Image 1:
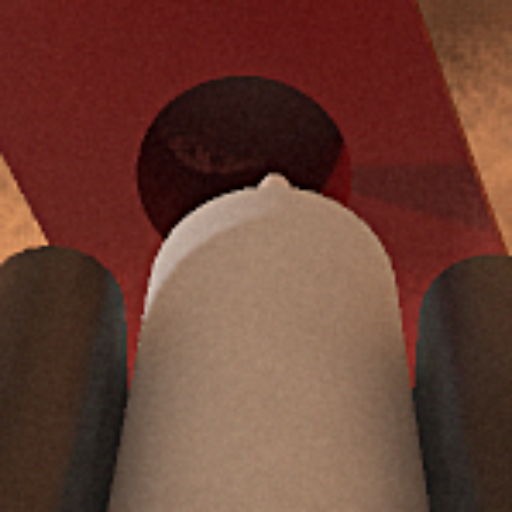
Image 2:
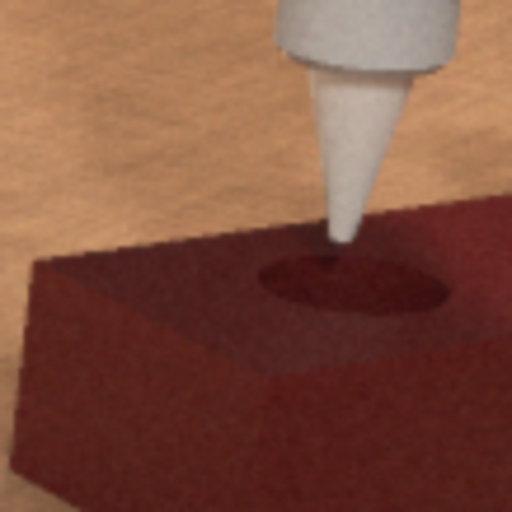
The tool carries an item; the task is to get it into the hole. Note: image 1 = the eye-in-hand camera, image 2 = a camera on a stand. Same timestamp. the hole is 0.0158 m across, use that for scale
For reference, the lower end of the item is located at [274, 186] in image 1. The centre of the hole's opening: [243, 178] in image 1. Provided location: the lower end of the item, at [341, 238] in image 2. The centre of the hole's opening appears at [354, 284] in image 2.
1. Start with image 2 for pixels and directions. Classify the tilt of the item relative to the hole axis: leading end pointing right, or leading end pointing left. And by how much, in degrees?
0 deg
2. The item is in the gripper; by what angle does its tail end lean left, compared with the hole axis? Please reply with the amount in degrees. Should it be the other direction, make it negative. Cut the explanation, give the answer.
0
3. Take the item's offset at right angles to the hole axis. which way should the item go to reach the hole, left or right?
right
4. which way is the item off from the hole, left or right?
left
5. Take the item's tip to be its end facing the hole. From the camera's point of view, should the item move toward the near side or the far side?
Toward the near side.
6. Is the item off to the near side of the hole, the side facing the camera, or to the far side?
far
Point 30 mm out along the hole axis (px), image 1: [228, 408]
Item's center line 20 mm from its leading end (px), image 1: [272, 331]
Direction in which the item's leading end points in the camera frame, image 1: [0.01, -0.45, 0.89]
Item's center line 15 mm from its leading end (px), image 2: [362, 61]
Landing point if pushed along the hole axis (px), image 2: [337, 276]
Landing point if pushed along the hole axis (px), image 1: [274, 167]
